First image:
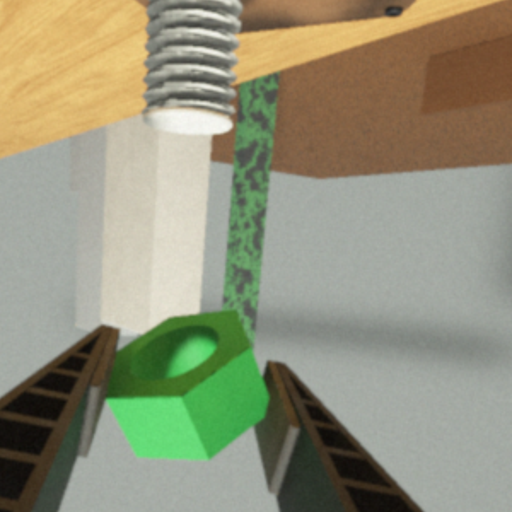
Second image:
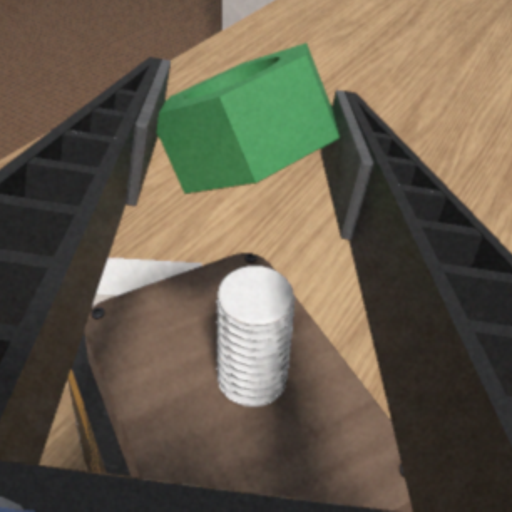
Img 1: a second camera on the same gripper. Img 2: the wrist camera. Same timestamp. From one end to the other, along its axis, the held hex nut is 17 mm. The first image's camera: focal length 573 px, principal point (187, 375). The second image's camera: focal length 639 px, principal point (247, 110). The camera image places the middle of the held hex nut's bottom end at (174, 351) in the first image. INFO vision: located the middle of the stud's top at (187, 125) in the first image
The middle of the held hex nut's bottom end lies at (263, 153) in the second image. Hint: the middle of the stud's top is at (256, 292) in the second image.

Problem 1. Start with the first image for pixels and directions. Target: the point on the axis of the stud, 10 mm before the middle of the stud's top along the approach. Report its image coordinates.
(184, 174)
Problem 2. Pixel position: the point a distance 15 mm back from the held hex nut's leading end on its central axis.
(196, 403)
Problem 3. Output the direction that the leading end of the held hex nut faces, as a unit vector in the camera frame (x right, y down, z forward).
[-0.34, -0.79, -0.50]
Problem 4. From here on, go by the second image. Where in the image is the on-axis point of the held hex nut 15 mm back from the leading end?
(235, 86)
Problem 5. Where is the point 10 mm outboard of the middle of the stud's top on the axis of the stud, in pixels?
(257, 263)
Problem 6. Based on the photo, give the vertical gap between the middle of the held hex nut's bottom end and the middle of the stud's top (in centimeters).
4.76 cm
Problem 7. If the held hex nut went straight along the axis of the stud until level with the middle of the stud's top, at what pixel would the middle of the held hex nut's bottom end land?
(255, 314)
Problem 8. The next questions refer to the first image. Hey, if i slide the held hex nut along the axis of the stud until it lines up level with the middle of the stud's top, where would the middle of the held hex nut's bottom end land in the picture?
(188, 118)
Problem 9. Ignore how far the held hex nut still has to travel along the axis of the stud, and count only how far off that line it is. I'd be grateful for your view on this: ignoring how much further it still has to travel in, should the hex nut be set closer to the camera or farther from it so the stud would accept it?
farther
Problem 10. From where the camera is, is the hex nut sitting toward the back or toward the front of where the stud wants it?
front
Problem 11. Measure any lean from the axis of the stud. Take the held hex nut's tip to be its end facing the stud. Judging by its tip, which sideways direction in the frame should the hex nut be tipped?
Right
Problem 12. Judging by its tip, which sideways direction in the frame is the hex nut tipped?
Left
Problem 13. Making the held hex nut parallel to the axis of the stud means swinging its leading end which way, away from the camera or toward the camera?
away
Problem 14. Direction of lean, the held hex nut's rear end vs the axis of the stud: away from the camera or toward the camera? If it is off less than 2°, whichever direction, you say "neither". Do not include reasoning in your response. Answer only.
away
